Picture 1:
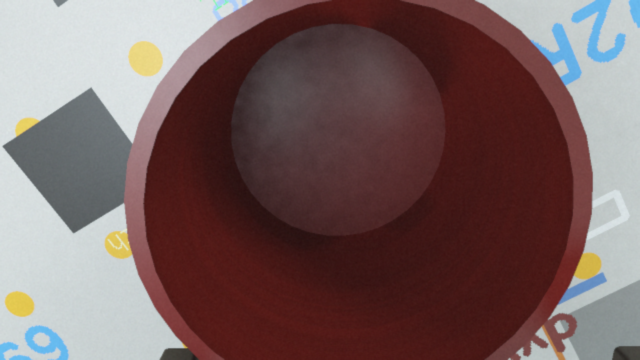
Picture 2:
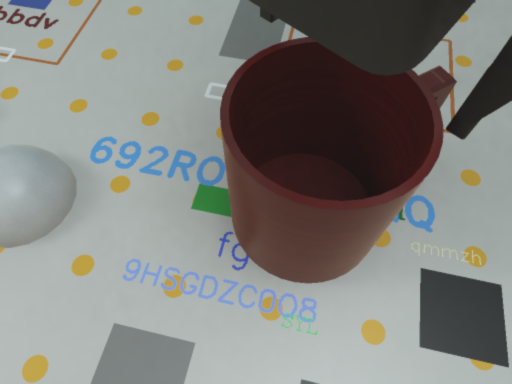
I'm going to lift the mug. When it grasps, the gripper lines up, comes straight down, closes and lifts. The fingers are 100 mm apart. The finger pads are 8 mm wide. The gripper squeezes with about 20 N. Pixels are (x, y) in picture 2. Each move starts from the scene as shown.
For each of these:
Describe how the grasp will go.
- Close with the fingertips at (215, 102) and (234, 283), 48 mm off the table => It slips out as the fingers close.
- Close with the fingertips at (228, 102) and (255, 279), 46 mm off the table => It slips out as the fingers close.
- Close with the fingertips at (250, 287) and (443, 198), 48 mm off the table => It slips out as the fingers close.
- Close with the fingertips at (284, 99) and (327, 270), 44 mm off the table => It's held firmly, and lifts cleanly.
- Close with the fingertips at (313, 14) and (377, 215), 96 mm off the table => The fingers miss it, and close on air.
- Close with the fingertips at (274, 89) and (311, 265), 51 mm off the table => It's held firmly, and lifts cleanly.
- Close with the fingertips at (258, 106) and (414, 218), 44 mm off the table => It's held firmly, and lifts cleanly.
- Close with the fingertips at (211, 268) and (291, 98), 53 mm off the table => A finger hits the mug on the way in.
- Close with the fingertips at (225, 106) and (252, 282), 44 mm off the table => It slips out as the fingers close.
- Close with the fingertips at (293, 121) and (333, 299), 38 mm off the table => A finger hits the mug on the way in.
